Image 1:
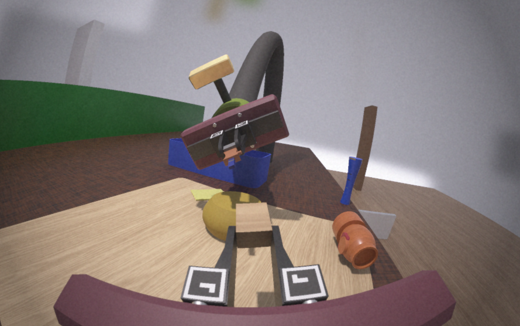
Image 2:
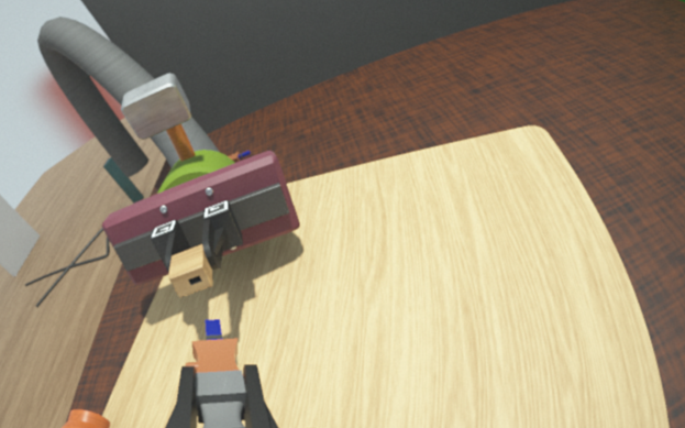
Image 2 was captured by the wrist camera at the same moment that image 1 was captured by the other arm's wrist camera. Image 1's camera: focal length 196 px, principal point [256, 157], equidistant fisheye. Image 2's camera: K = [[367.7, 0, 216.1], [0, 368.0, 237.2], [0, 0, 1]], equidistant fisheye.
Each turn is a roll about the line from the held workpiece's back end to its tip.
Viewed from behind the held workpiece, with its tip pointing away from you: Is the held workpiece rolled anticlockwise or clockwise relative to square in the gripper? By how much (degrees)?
0°
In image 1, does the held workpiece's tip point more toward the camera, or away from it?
toward
